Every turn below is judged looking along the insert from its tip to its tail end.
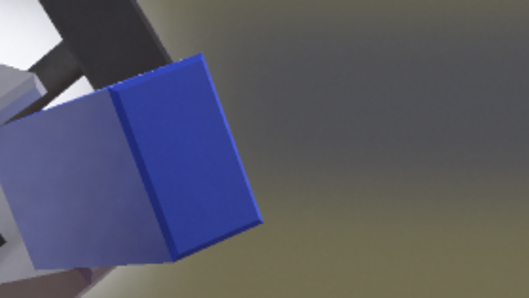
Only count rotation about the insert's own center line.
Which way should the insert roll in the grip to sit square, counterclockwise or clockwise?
Counterclockwise
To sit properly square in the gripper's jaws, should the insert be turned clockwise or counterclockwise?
Counterclockwise
